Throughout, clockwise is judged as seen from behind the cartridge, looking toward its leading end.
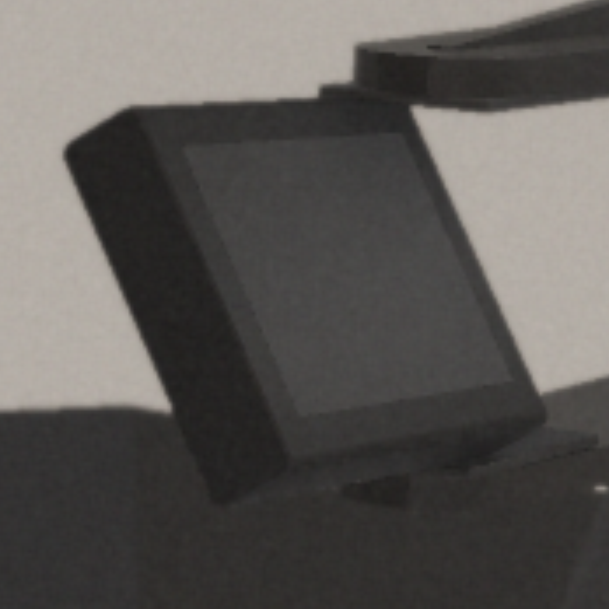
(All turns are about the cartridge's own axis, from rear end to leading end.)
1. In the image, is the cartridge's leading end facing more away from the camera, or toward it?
toward

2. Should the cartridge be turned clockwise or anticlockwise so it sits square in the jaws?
anticlockwise

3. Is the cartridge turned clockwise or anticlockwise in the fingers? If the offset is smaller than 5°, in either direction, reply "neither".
clockwise
